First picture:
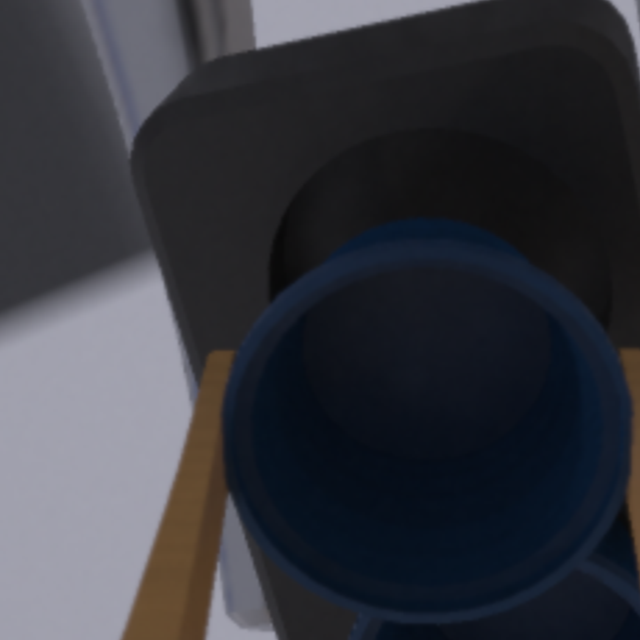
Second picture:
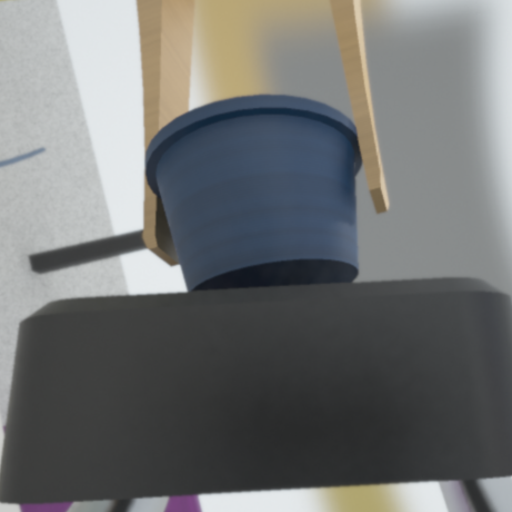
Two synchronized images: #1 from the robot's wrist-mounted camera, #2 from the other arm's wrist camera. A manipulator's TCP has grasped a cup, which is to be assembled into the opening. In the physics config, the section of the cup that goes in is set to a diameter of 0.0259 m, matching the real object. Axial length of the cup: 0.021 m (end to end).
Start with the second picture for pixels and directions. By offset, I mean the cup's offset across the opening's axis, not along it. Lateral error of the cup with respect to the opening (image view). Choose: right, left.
Right
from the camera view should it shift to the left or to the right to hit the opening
to the left
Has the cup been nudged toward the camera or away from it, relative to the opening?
Away from it
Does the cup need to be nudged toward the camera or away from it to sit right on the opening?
Toward it
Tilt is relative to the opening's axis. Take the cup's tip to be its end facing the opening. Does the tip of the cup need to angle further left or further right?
Further left
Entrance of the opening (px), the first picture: (437,293)
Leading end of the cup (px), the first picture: (426,344)
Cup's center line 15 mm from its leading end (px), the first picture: (426,410)
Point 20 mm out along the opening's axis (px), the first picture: (414,382)
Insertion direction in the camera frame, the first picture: [0.13, -0.35, 0.93]
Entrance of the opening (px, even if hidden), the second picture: (268,328)
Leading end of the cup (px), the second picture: (276,288)
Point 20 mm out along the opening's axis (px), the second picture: (265,201)
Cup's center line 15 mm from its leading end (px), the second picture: (262,199)
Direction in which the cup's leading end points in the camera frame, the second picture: [0.17, 0.95, -0.27]
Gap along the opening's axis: 7 mm
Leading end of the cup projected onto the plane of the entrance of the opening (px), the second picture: (277,330)
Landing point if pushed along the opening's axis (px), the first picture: (433,316)
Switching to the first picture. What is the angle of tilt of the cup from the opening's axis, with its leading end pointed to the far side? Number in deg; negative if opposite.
4
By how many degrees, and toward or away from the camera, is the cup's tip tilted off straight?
4 degrees, away from the camera.
